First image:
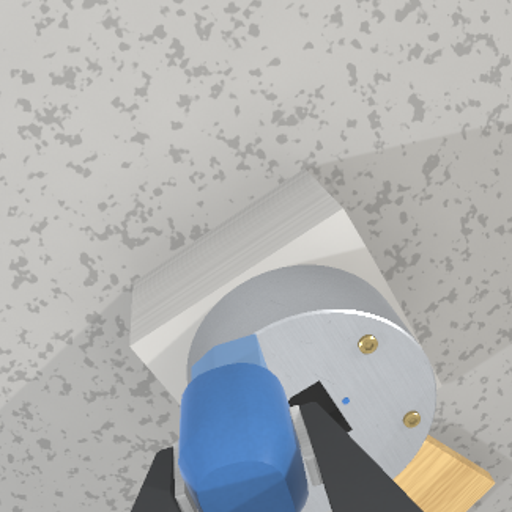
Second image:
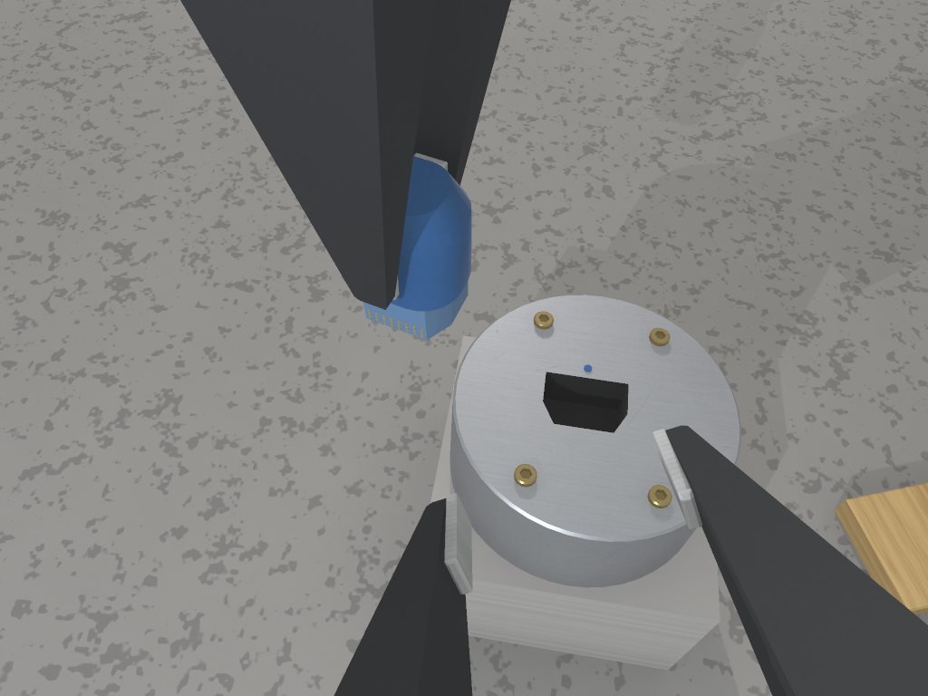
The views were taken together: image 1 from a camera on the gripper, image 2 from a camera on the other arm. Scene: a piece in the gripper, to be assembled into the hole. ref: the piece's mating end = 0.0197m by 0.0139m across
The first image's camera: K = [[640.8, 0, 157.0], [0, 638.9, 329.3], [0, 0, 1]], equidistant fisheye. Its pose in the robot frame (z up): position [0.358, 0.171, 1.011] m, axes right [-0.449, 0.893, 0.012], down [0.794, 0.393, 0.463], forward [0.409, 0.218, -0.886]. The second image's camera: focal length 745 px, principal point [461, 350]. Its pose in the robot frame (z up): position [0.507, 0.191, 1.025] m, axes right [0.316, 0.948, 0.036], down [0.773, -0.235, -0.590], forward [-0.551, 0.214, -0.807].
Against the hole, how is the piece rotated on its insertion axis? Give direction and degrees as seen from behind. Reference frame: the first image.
Clockwise 15°
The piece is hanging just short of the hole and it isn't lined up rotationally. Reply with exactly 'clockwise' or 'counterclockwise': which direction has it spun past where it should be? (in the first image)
clockwise
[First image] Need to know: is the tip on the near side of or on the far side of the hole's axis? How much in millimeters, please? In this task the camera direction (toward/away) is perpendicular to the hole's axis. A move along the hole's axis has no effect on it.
39 mm to the near side
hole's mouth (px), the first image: [313, 419]
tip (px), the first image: [236, 384]
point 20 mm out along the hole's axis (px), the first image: [330, 466]
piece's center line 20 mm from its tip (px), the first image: [242, 446]
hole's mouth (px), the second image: [585, 402]
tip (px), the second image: [411, 304]
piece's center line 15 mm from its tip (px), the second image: [406, 257]
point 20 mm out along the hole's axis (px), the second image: [600, 354]
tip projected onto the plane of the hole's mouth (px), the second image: [413, 387]
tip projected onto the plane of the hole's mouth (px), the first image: [220, 314]
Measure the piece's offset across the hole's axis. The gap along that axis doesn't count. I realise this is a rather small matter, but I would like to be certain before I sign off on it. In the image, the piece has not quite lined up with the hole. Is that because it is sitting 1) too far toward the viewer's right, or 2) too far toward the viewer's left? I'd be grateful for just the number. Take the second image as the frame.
2
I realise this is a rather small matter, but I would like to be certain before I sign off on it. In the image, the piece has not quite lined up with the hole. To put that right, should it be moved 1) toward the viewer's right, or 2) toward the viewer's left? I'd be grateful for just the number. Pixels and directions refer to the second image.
1
